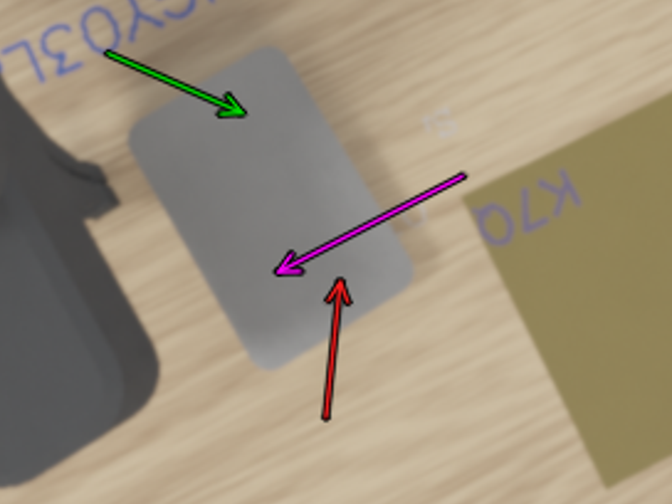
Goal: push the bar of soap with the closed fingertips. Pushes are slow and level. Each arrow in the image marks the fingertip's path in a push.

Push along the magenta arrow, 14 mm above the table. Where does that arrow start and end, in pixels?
From (463, 176) to (278, 271)

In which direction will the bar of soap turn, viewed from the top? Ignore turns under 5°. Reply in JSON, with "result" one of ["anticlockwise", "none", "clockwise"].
{"result": "clockwise"}
